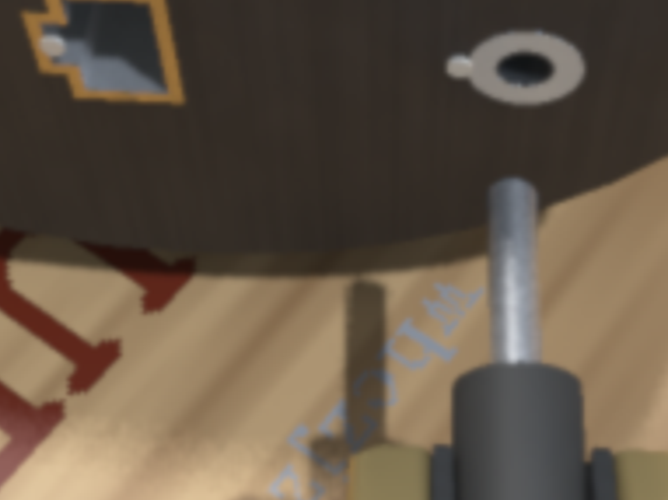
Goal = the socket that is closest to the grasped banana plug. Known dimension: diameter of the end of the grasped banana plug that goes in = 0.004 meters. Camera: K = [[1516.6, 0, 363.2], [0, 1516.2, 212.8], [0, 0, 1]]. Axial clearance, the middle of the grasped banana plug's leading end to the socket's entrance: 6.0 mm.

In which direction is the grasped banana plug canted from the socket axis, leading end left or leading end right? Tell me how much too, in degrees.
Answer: left, 3°
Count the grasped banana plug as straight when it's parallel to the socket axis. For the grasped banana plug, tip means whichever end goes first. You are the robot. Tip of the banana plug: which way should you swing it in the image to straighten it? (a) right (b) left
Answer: a
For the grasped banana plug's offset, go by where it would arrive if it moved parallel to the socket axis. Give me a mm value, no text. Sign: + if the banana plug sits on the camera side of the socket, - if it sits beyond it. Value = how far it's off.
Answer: -8
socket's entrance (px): [525, 68]
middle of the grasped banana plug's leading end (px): [511, 187]
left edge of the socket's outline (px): [495, 68]
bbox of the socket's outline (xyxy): [495, 50, 555, 86]
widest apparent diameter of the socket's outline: 60 px
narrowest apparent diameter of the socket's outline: 36 px
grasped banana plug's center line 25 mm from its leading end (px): [519, 477]
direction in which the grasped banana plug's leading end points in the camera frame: [0.03, -0.85, 0.52]
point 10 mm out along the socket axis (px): [522, 174]
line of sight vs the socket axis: 53°
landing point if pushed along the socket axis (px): [512, 126]
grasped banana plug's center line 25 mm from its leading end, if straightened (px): [502, 476]
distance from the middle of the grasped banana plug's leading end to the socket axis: 8 mm
